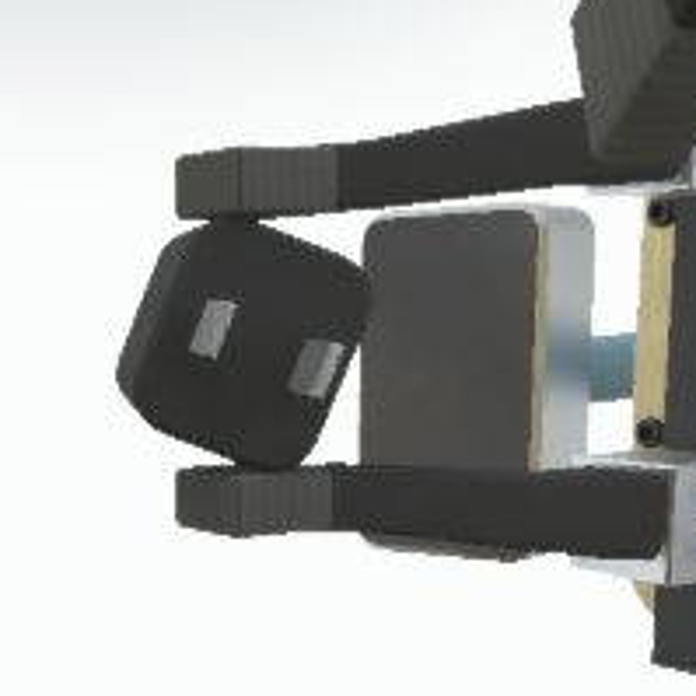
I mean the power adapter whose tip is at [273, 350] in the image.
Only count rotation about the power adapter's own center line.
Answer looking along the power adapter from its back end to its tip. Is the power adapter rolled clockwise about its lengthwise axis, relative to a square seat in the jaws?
No

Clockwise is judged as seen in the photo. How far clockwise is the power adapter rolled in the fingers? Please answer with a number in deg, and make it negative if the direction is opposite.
22
